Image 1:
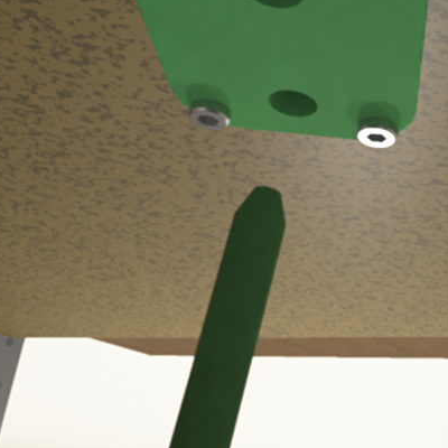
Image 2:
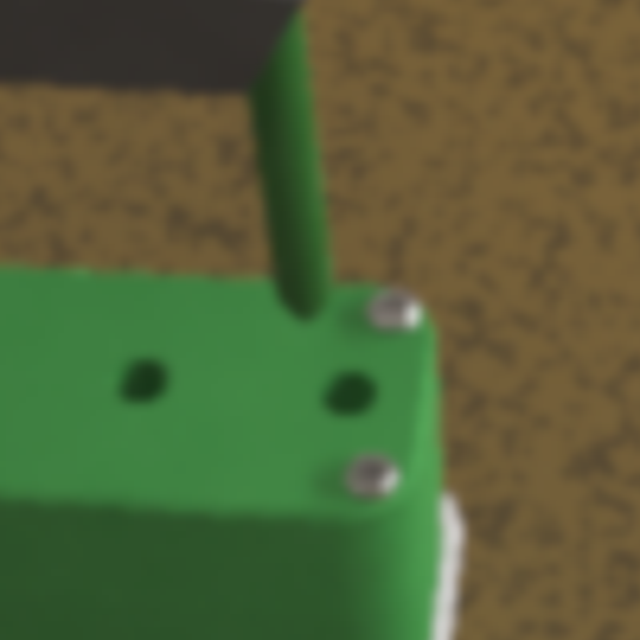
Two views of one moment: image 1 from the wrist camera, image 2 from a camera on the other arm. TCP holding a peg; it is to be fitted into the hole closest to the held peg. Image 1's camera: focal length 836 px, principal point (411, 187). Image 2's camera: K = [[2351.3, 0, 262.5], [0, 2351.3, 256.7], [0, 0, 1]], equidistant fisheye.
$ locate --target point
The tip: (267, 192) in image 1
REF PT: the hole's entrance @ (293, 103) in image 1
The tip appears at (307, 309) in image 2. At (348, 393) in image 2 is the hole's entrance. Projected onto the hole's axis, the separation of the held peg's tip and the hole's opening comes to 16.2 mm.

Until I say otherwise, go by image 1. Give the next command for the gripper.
Tilt the peg's tail end 4° right, pivoting on its tip. Shift the peg 1 mm right and 4 mm farther from the camera. Then slide it straight in.
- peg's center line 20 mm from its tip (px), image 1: (228, 338)
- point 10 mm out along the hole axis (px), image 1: (281, 164)
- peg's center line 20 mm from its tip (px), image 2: (293, 201)
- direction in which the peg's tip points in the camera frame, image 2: [0.09, 0.60, 0.79]
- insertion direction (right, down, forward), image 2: [0.09, 0.65, 0.75]
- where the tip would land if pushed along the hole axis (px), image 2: (316, 394)
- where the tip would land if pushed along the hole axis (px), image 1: (287, 89)
